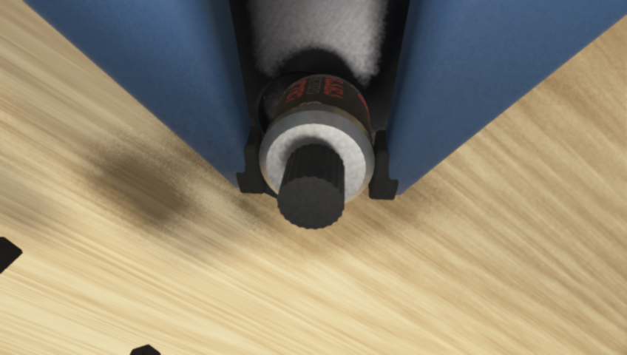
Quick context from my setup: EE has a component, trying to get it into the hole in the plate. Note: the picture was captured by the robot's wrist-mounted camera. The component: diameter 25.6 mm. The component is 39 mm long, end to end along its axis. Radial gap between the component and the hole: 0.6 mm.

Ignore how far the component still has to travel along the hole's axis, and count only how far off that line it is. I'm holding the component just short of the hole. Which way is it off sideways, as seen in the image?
Right.
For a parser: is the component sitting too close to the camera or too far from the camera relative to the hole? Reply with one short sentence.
It is too close to the camera.
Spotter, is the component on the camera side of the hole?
Yes
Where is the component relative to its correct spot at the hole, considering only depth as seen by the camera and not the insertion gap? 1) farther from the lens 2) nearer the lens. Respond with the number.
2
